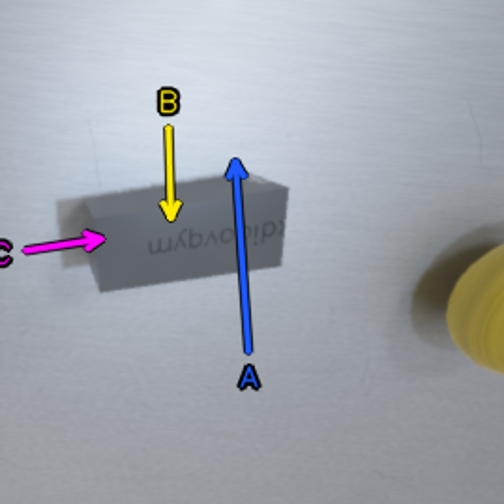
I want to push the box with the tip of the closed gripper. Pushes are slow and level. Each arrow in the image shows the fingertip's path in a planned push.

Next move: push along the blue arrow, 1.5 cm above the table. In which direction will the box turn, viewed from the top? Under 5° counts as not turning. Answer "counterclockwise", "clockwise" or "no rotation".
counterclockwise

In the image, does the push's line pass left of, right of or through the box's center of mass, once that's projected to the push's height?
Right of it

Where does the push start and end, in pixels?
From [248, 351] to [235, 161]
